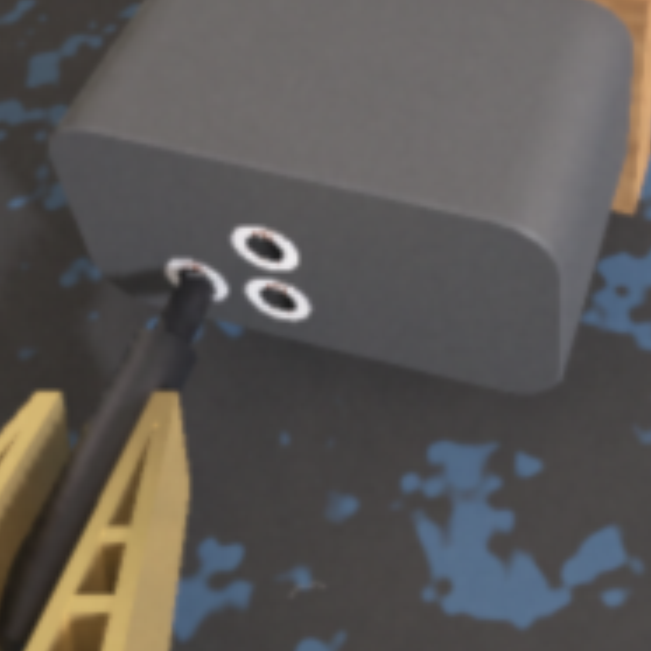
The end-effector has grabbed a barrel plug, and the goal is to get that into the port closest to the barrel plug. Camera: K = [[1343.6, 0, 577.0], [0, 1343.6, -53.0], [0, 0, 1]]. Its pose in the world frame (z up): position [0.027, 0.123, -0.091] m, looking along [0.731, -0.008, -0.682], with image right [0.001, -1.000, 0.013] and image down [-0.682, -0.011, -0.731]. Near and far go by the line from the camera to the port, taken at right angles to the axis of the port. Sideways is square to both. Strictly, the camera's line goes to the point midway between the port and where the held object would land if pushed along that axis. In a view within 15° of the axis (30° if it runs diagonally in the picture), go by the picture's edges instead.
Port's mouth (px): [196, 280]
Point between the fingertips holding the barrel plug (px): [115, 440]
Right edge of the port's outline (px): [216, 289]
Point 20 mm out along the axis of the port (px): [128, 407]
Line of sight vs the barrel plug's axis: 61°
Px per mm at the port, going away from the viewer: 3.3
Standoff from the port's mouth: 1 mm
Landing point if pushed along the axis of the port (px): [204, 274]
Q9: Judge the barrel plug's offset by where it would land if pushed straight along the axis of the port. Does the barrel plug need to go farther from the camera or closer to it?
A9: Farther from the camera, by 3 mm.
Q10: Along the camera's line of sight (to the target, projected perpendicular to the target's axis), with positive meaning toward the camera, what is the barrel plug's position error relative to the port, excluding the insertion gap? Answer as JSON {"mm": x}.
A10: {"mm": 3}
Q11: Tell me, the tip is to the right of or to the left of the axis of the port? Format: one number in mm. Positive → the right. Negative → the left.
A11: 1
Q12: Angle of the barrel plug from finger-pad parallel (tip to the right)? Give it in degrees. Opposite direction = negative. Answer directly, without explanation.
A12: 13
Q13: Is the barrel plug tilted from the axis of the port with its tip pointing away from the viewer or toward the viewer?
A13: Away
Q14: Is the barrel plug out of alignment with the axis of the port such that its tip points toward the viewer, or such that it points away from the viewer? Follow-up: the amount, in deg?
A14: 3° away
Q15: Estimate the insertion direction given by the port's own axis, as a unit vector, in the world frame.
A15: [0.97, -0.25, 0.00]
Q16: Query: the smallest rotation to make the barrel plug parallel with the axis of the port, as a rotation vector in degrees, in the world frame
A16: [-1, -2, -2]
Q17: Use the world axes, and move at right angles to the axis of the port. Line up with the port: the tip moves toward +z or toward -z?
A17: -z
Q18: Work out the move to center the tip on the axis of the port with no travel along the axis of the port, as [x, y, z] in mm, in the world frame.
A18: [0.4, 1.5, -2.1]
